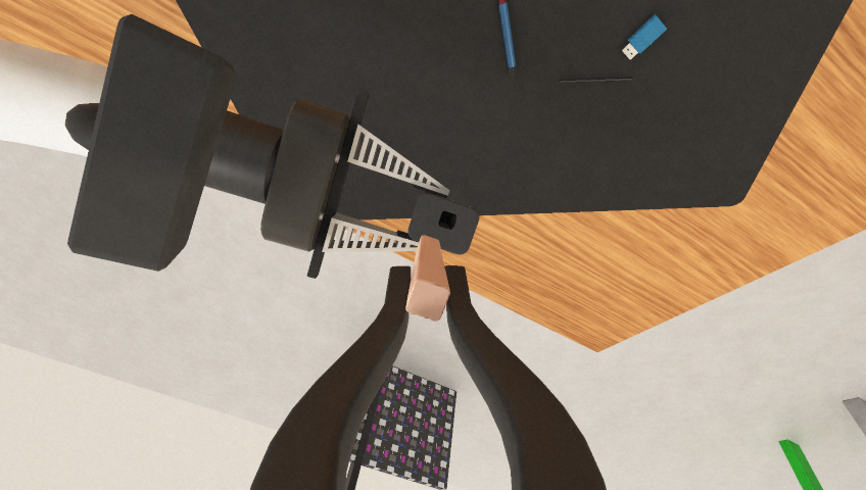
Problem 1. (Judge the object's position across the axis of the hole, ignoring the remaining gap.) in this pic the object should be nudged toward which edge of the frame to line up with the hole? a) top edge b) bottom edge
a

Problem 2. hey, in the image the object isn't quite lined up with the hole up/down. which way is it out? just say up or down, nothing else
down

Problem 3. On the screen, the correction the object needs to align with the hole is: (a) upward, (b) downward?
(a) upward

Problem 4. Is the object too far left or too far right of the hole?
left

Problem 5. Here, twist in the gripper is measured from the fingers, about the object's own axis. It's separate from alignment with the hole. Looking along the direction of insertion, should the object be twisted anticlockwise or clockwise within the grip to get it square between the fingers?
anticlockwise

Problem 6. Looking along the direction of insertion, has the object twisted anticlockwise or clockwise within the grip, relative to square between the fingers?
clockwise

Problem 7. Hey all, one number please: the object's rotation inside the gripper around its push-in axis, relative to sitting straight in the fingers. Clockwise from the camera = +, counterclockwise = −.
19°
